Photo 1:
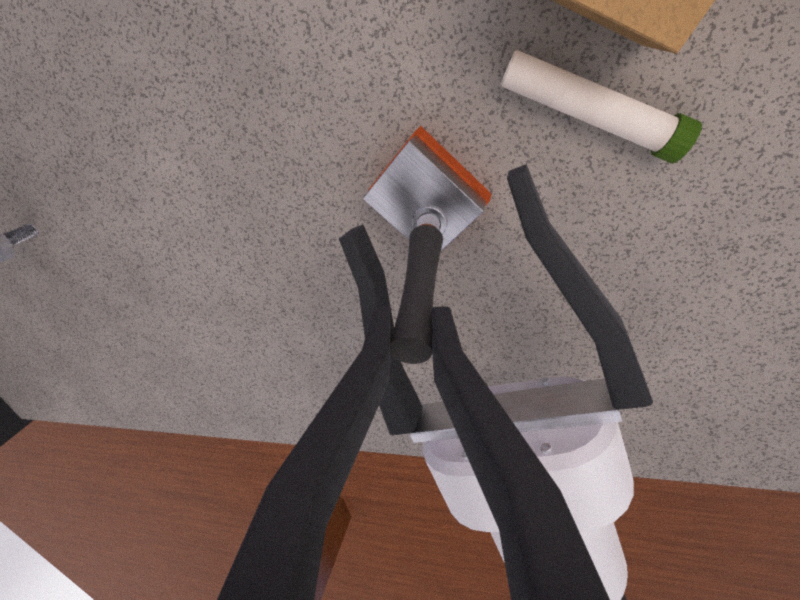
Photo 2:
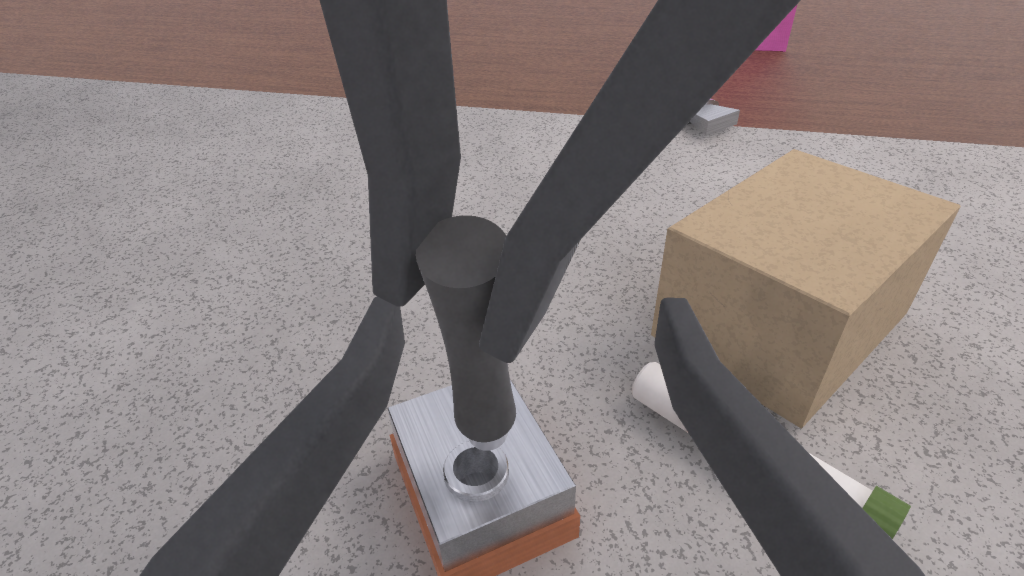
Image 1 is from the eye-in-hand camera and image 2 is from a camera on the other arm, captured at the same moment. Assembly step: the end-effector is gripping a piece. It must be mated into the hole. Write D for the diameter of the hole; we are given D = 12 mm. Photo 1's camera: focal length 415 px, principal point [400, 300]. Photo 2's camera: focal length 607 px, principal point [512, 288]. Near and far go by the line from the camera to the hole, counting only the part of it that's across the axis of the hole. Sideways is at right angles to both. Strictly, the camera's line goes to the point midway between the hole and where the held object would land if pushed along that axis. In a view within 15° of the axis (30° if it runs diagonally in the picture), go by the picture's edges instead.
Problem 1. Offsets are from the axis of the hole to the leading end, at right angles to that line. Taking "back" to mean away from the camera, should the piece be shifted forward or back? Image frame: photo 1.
back
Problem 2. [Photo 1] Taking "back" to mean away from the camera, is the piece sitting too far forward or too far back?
too far forward
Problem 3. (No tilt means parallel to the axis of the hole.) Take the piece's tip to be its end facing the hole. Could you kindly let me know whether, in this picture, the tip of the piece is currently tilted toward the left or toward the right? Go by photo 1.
The tip is tilted toward the left.
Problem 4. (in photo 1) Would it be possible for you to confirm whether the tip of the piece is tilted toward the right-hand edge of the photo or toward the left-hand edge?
It is tilted toward the left-hand edge.
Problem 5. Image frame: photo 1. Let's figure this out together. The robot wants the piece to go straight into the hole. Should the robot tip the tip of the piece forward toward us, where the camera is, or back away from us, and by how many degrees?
Back away from us, 9.4 degrees.
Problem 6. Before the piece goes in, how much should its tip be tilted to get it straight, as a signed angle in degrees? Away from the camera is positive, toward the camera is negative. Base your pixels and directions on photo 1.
+9.4°
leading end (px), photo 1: [428, 223]
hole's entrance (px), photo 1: [428, 224]
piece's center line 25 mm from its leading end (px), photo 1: [423, 258]
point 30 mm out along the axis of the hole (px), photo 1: [414, 251]
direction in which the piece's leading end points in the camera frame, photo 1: [0.13, -0.73, 0.67]
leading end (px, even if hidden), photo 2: [487, 431]
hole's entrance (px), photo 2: [475, 465]
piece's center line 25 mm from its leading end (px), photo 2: [481, 387]
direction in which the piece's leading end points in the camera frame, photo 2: [0.02, 0.59, 0.81]
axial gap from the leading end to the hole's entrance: 9.6 mm
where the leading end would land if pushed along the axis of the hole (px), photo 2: [489, 454]
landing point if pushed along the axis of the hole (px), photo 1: [432, 215]
